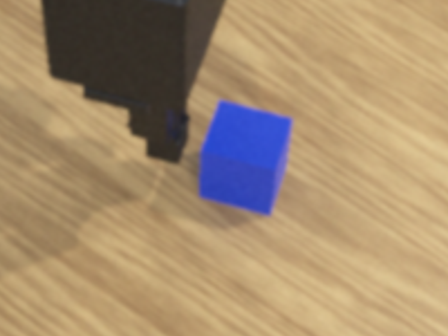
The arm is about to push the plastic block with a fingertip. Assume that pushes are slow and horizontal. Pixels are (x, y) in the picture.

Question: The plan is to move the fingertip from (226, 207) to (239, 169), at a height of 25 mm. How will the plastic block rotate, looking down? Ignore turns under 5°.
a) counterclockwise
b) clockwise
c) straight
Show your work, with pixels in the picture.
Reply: In the picture, it goes mostly up.
The center of mass is at (245, 158). Projected to the push's height, it's at (245, 150).
The push's line passes through the center of mass.
Pushing up, through the center of mass, slides it with almost no turn.
Answer: c
